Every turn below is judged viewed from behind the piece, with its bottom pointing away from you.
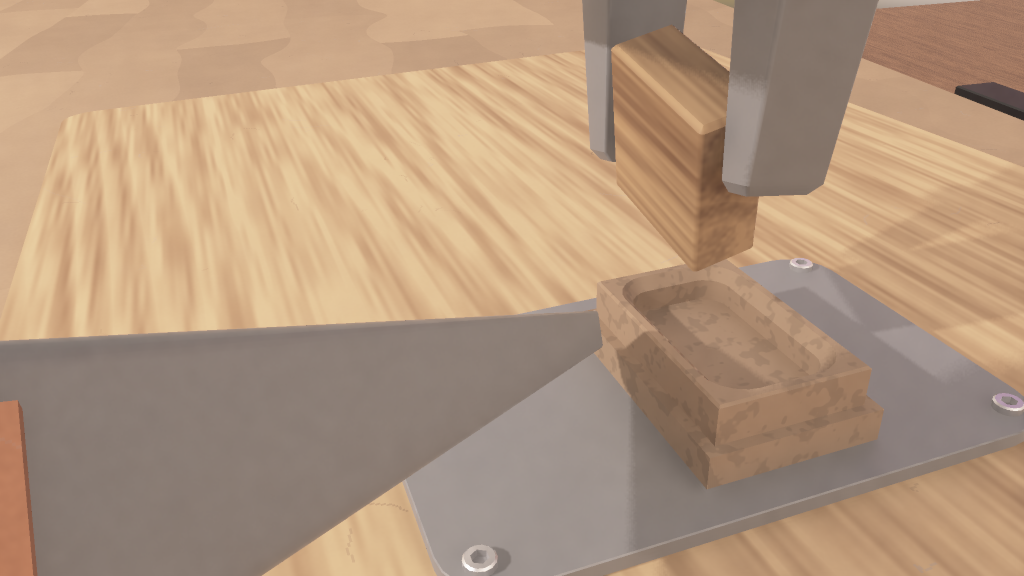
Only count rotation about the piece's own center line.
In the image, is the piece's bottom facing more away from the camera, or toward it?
away

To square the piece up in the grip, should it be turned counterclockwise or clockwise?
counterclockwise
